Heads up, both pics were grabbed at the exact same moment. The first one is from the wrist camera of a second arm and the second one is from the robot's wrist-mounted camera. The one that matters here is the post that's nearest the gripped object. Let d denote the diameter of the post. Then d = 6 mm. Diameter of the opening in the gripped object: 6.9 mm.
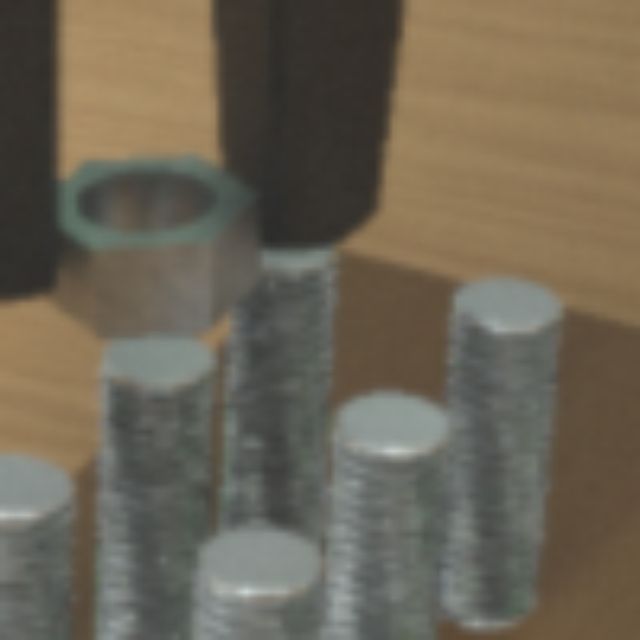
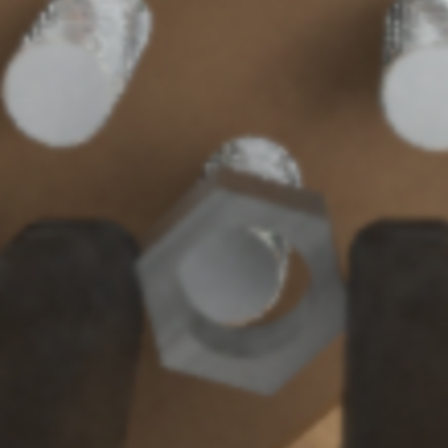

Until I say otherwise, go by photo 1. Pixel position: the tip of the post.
(157, 355)

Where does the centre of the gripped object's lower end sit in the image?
(150, 292)

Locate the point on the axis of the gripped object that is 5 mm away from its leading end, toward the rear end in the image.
(146, 202)

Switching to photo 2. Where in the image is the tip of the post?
(228, 274)

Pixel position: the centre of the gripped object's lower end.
(245, 263)

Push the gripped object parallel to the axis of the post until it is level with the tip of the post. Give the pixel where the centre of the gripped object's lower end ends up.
(251, 238)

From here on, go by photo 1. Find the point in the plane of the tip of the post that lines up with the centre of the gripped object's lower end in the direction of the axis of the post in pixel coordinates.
(148, 377)

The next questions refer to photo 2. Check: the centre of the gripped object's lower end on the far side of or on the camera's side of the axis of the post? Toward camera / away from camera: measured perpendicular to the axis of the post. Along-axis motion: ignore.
camera's side

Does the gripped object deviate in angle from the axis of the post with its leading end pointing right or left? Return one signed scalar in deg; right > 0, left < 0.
-3

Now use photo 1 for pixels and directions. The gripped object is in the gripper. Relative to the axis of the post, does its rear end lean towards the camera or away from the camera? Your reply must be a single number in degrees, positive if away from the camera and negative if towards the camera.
-1
